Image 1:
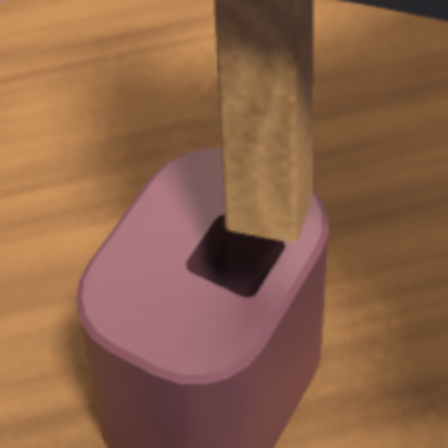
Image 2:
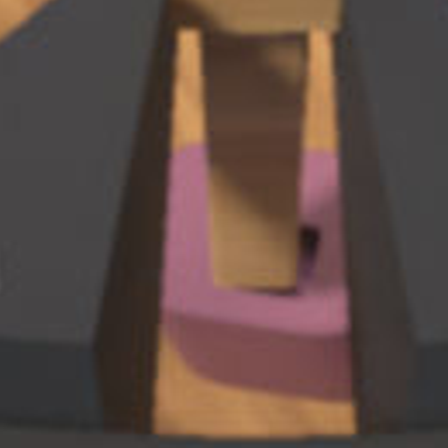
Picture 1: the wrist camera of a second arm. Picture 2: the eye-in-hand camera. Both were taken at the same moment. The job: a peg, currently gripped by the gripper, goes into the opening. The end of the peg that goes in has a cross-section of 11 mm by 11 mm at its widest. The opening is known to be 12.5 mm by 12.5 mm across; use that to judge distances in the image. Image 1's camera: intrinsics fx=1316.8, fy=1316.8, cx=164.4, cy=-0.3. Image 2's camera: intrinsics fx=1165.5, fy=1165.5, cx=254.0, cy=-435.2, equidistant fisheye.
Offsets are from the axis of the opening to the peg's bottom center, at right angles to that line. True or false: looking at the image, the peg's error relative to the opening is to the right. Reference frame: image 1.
True
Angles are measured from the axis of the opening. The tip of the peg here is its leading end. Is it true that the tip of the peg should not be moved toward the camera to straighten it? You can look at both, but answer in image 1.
Yes
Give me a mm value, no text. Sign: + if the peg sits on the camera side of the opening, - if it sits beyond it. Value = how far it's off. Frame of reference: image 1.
2.4
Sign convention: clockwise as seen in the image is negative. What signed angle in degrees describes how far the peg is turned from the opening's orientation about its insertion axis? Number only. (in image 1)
13
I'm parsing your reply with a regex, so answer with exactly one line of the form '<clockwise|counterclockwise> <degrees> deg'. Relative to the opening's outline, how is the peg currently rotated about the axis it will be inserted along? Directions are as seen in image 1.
counterclockwise 13 deg
